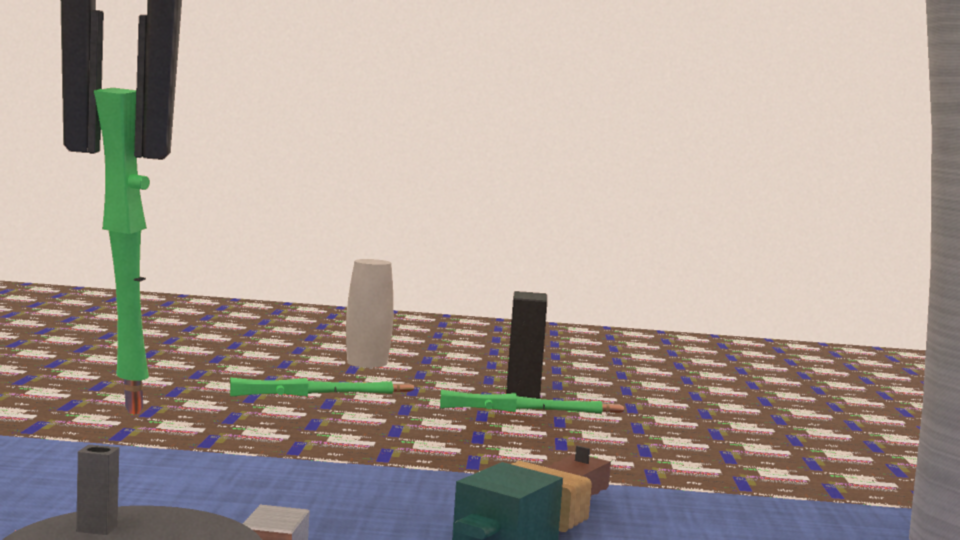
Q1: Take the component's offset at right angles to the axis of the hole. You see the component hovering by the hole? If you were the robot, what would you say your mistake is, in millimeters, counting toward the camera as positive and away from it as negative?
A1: -28 mm

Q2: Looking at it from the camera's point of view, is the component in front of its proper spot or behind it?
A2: behind

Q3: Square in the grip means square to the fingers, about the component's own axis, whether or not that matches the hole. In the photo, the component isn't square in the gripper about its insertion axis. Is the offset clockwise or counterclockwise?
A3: Clockwise

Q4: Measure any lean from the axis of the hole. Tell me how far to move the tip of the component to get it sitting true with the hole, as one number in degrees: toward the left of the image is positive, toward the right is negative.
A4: 4°

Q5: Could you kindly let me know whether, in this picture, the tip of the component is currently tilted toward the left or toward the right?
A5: The tip is tilted toward the right.

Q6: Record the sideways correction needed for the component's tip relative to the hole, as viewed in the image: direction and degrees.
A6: Left, 4°

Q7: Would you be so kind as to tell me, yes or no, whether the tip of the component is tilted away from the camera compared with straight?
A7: Yes

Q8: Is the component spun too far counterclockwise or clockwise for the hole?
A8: Clockwise

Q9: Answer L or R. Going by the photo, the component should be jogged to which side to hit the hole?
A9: L

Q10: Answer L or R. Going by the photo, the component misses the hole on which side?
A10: R

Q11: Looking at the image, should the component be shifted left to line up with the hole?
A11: Yes
